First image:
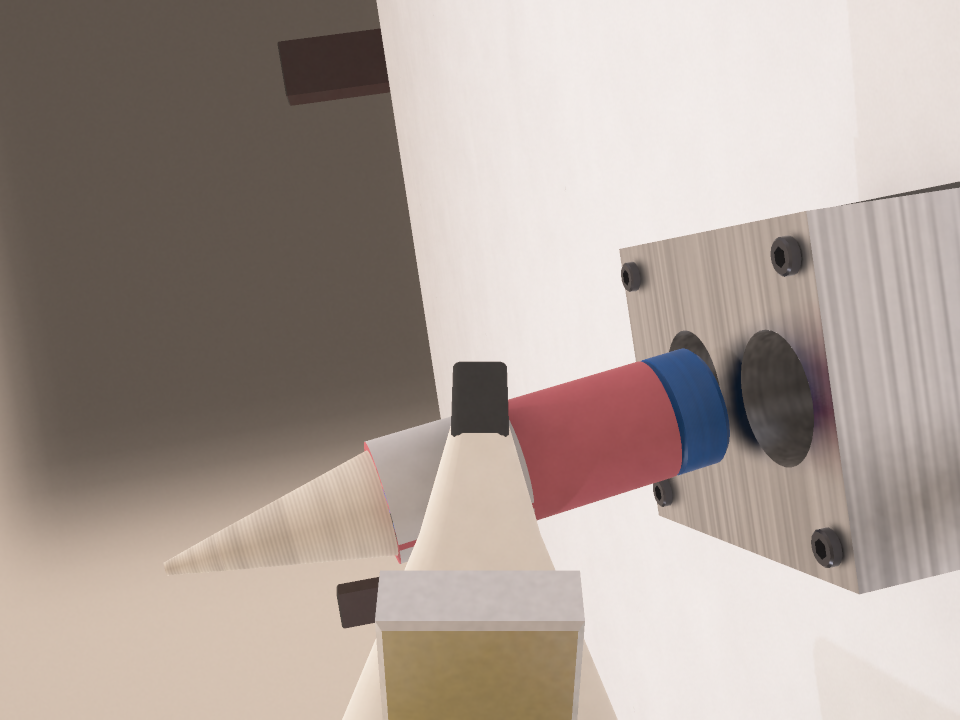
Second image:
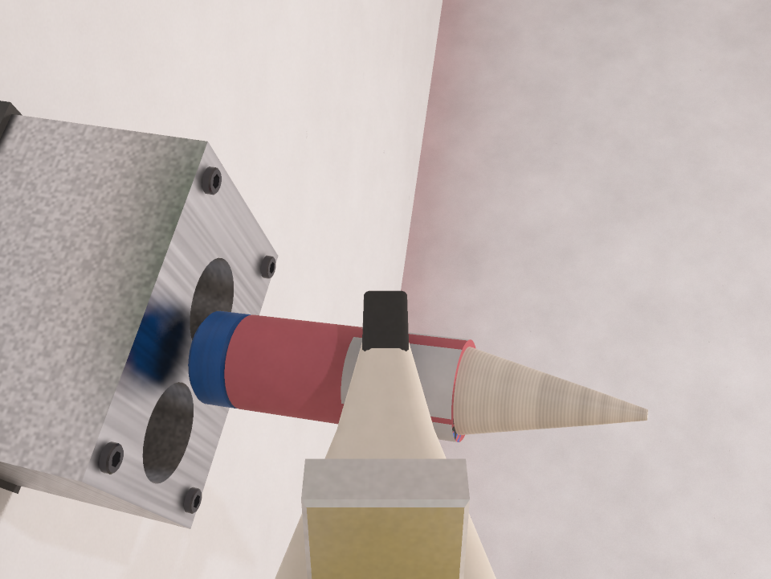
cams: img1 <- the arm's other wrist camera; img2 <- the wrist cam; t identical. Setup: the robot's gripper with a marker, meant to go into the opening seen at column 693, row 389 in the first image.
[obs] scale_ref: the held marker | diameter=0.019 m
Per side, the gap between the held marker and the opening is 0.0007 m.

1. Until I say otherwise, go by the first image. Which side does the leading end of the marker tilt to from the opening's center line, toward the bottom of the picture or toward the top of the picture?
Up

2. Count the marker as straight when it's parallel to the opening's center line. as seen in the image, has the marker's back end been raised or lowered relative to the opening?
it's been lowered.

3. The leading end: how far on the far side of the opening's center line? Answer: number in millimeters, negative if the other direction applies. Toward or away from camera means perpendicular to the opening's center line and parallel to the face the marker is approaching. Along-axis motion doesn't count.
-11.0

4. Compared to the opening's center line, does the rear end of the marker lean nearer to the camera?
No

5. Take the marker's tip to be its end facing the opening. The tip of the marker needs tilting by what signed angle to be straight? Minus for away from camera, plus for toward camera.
-3°

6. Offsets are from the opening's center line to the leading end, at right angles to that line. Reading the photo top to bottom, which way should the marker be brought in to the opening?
Toward the top

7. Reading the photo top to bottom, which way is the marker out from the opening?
Toward the bottom
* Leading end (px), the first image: (703, 404)
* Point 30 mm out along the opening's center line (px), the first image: (525, 421)
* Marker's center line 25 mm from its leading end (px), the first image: (557, 449)
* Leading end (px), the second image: (210, 356)
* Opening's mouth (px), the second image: (212, 305)
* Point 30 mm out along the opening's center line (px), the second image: (348, 331)
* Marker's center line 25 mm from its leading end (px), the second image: (323, 372)
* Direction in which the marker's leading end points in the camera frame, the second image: [-0.94, -0.09, 0.32]
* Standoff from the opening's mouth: 3.7 mm
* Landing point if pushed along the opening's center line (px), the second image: (193, 353)
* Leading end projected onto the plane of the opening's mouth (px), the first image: (724, 400)

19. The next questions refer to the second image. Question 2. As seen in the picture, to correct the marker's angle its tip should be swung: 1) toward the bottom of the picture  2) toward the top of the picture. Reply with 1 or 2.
2
